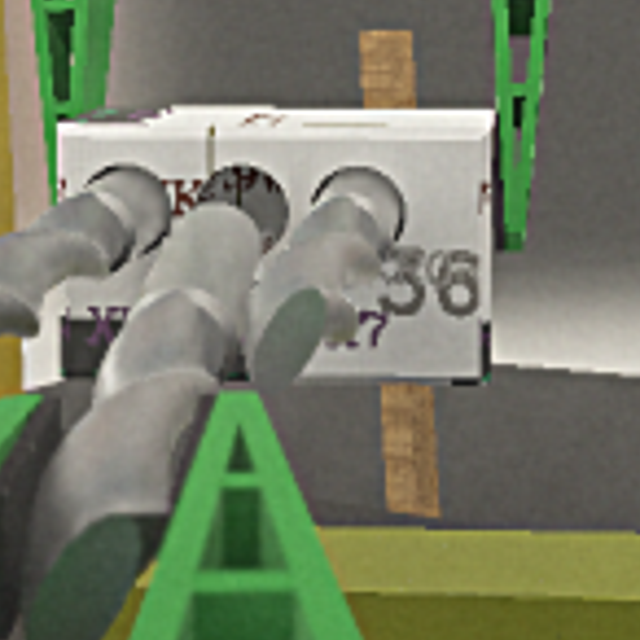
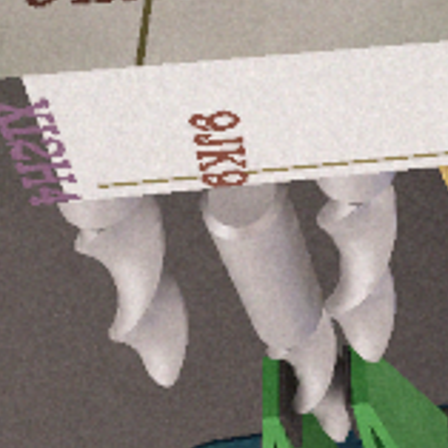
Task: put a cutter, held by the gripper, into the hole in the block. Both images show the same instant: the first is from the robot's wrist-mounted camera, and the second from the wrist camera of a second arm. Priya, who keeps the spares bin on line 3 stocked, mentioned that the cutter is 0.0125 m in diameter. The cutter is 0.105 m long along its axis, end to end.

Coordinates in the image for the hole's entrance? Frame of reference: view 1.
(241, 212)
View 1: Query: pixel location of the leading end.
(216, 246)
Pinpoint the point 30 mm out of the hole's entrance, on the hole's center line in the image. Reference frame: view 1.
(204, 249)
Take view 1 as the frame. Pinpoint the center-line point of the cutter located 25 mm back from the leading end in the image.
(198, 293)
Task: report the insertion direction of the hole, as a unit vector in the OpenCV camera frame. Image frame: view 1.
[0.05, -0.05, 1.00]
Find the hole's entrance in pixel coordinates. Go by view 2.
(217, 95)
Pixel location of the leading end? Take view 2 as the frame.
(241, 192)
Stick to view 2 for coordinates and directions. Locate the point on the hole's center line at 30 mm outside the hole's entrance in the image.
(237, 206)
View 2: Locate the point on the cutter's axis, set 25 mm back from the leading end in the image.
(269, 260)
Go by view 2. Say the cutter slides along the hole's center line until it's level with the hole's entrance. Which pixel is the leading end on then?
(225, 92)
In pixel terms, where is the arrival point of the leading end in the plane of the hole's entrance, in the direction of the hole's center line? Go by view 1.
(247, 214)
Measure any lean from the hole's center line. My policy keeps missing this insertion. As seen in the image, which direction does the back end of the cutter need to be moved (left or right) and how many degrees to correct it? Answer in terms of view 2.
Left, 6 degrees
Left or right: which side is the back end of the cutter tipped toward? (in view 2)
Right
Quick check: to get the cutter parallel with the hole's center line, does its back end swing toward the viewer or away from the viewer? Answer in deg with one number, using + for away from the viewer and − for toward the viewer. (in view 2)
-1
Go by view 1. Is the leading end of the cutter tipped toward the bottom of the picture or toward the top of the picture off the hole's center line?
up
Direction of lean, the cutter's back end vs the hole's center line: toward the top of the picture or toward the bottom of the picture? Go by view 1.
down
